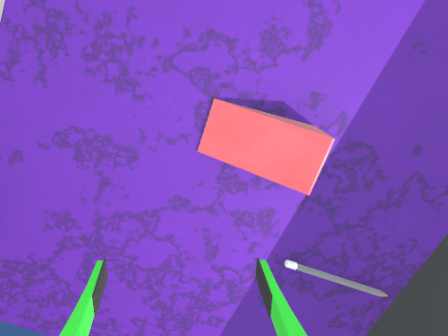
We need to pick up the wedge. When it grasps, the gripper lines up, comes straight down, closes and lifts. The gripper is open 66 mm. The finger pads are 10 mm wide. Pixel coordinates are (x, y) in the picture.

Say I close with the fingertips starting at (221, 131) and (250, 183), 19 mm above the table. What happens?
It slips out of the fingers as they lift.
